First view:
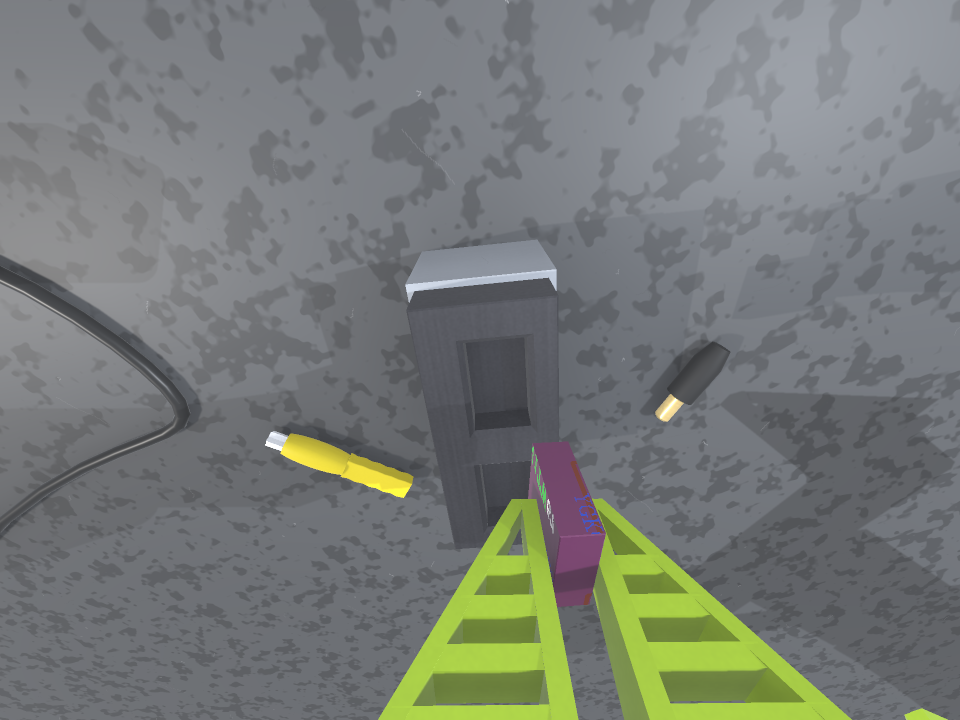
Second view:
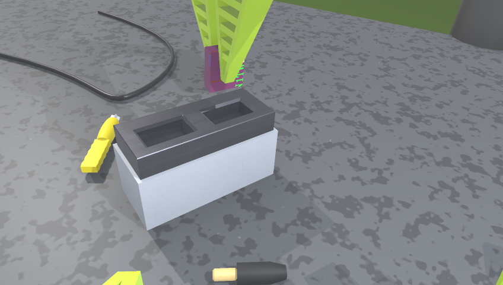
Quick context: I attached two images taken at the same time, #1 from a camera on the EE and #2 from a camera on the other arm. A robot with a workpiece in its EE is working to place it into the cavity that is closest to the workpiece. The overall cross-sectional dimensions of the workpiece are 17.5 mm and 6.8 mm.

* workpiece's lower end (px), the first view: (546, 475)
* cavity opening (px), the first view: (499, 390)
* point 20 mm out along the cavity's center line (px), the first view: (504, 447)
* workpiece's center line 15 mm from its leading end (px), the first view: (566, 541)
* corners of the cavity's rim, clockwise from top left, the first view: (462, 345), (527, 339), (531, 429), (474, 433)
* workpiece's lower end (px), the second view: (223, 86)
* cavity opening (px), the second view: (228, 110)
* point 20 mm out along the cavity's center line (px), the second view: (228, 77)
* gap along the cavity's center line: 20.5 mm
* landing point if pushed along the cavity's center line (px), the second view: (223, 121)
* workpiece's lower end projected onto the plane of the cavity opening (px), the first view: (533, 414)
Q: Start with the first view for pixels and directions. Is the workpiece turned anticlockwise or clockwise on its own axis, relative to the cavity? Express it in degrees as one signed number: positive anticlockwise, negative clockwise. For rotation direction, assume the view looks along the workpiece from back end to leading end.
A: -6
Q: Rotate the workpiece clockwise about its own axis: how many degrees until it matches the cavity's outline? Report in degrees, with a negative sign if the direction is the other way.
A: -6
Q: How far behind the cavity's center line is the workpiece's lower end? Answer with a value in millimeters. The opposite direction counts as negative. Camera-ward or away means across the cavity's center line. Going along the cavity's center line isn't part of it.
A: +8.5
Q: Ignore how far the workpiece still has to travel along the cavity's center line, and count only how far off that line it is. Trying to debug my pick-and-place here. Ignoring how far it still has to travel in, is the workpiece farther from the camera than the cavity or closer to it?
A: Farther
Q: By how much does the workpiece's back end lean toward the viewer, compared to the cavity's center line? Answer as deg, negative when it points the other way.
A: 0
